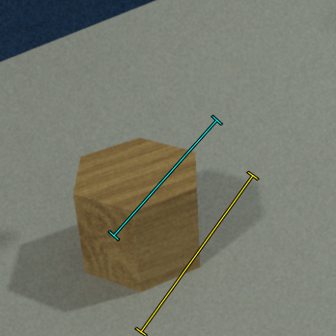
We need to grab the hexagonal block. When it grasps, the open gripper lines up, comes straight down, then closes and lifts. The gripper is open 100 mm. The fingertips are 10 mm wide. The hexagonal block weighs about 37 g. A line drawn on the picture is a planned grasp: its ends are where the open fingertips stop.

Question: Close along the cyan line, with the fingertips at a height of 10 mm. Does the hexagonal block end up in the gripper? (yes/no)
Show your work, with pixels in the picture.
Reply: Open fingertips: [113, 235] and [216, 120]
Way in: a finger hits the hexagonal block at [82, 187].
Answer: no
